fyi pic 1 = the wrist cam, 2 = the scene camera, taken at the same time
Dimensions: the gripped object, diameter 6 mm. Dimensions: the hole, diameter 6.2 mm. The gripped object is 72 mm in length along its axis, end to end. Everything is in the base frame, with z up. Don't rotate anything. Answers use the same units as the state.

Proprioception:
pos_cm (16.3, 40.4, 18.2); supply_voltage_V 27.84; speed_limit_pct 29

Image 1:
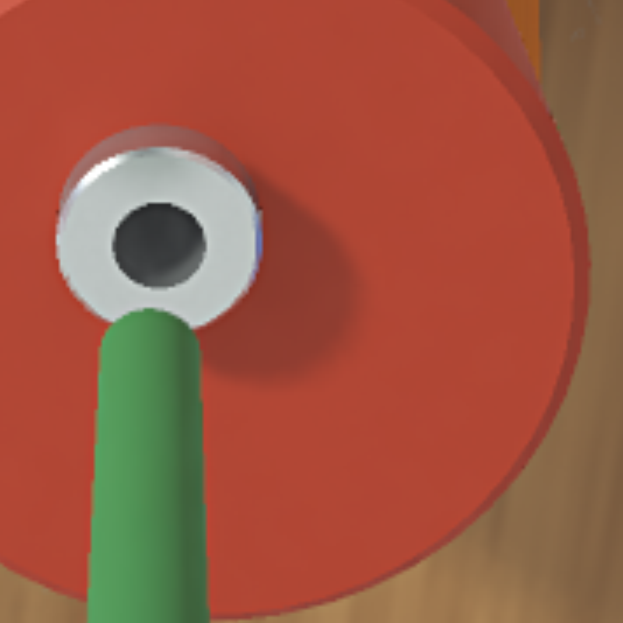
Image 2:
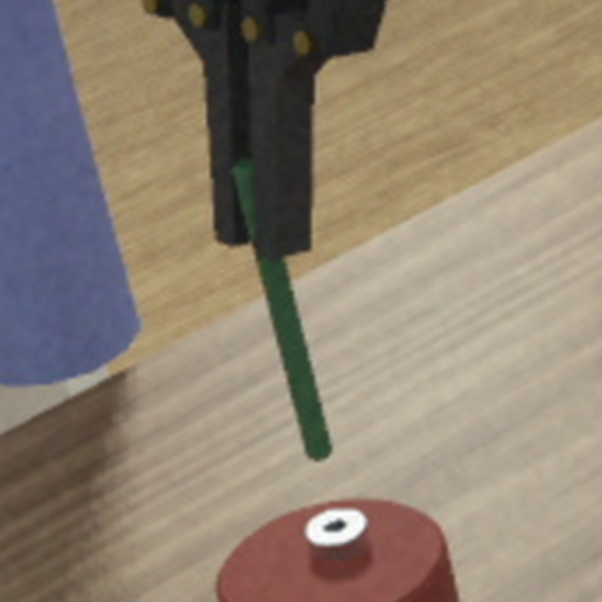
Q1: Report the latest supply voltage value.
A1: 27.84 V
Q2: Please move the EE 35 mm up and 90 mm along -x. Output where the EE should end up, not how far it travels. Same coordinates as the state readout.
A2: (7.3, 40.4, 21.7)
